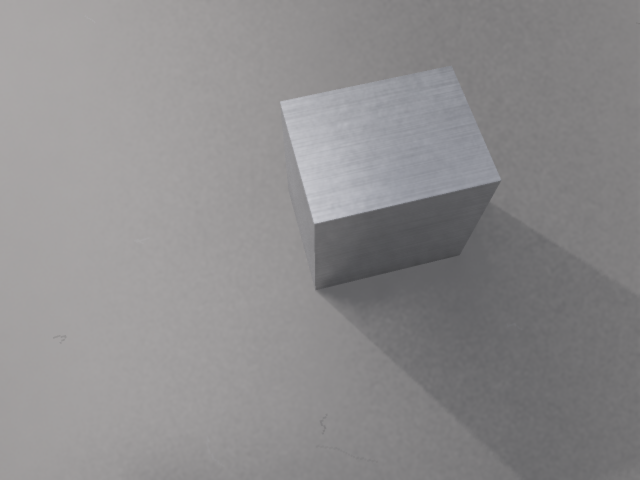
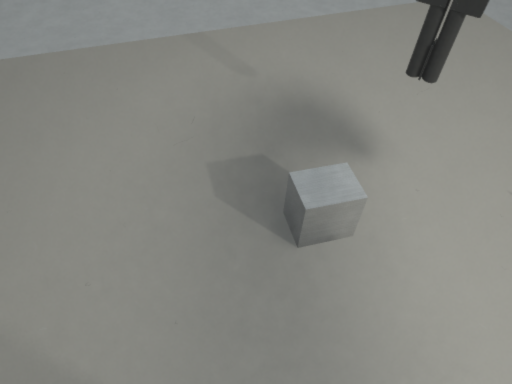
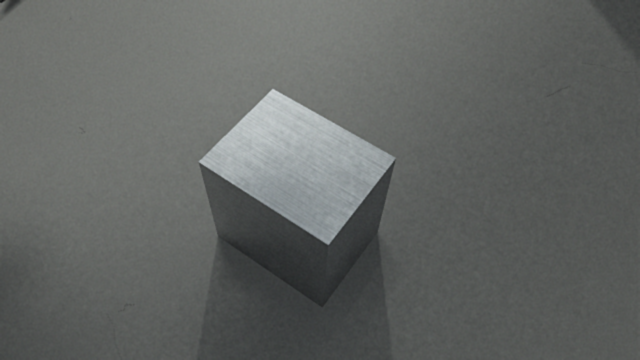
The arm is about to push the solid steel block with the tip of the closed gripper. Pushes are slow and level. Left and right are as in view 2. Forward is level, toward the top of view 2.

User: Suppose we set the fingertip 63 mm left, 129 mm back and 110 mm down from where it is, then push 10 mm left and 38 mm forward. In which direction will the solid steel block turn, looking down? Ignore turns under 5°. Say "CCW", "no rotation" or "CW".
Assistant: CCW
